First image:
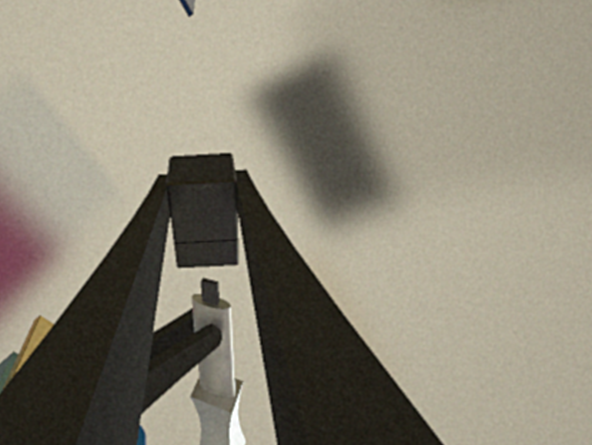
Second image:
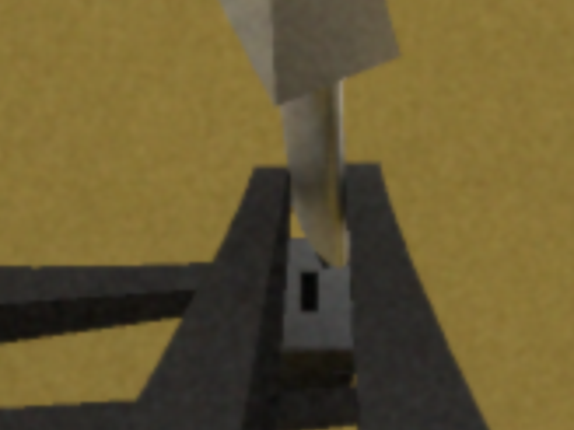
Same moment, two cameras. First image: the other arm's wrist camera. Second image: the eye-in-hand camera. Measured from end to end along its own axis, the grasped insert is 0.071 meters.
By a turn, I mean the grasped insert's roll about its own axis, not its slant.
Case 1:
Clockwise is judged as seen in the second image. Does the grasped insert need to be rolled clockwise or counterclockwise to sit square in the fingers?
clockwise
